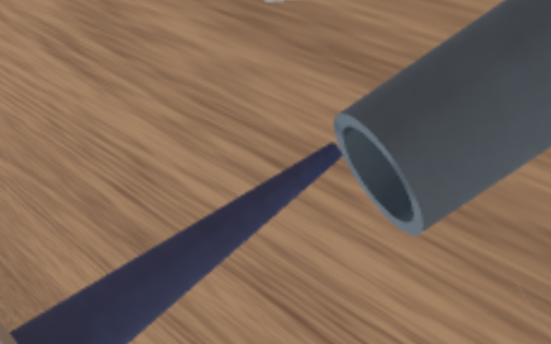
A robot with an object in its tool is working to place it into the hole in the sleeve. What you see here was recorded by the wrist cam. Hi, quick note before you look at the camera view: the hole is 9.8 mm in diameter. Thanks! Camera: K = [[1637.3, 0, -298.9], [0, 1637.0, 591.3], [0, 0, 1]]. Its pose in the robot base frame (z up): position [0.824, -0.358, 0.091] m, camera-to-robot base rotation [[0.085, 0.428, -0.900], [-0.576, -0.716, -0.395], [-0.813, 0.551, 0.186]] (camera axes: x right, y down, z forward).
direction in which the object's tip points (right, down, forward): [0.79, -0.58, -0.20]
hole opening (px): (377, 174)
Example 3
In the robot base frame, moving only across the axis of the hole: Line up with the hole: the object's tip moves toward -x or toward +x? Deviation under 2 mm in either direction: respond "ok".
+x
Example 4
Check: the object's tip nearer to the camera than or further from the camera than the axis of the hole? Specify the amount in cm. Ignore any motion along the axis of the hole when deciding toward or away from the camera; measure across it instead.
0.11 cm further
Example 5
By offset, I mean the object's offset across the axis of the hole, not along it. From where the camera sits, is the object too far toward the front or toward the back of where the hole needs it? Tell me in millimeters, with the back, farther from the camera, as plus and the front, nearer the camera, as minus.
+1.1 mm
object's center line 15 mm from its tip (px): (188, 257)
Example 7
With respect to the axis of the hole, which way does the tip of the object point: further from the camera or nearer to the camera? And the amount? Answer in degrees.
1 degree nearer
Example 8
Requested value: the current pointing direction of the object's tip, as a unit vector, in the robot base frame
[0.00, 0.03, -1.00]
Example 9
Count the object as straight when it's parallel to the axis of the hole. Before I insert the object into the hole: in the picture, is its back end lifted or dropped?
Dropped
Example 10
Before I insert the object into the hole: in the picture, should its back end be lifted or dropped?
Lifted
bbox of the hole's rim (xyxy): [342, 126, 413, 222]
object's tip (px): (337, 149)
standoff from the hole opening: 0.12 cm
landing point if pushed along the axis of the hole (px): (349, 140)
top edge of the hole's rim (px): (345, 127)
